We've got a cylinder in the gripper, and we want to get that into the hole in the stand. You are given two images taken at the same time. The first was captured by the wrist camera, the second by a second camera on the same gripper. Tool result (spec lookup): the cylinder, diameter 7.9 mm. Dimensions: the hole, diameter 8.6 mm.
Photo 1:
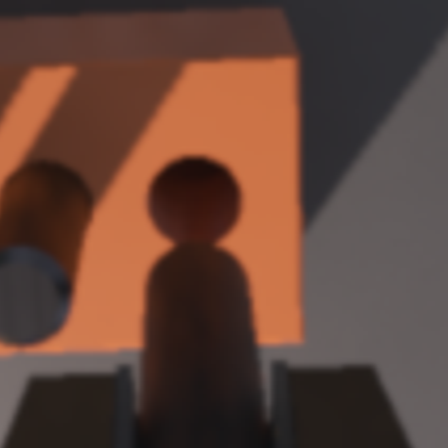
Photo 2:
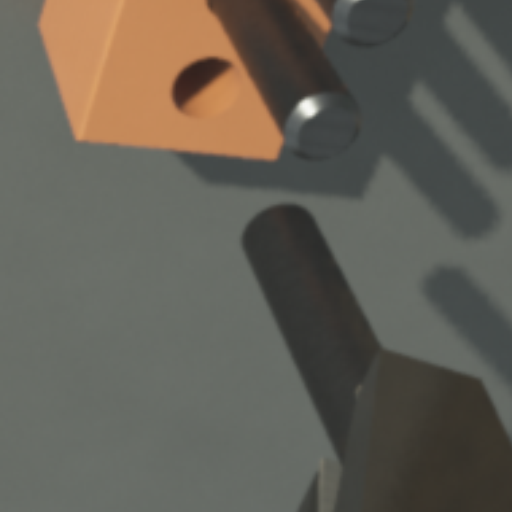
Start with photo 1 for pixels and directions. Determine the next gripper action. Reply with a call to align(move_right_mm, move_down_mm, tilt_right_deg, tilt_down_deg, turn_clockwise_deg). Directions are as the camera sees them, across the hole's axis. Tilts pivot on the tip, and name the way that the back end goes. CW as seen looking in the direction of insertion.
align(0.0, 0.0, 0, 0, 0)
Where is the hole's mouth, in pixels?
[194, 201]
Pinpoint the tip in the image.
[197, 288]
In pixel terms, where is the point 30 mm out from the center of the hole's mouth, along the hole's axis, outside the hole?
[197, 298]
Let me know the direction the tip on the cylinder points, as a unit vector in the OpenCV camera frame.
[-0.01, -0.34, 0.94]
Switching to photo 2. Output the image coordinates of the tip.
[275, 228]
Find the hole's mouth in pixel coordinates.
[206, 87]
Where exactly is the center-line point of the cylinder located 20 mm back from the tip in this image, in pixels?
[341, 362]
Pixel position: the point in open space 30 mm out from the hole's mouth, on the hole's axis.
[284, 245]
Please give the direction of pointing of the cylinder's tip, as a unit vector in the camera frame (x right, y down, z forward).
[-0.36, -0.72, 0.60]
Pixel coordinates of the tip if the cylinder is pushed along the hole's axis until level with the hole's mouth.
[206, 87]
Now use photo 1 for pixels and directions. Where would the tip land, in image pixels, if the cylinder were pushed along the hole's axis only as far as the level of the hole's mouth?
[194, 202]
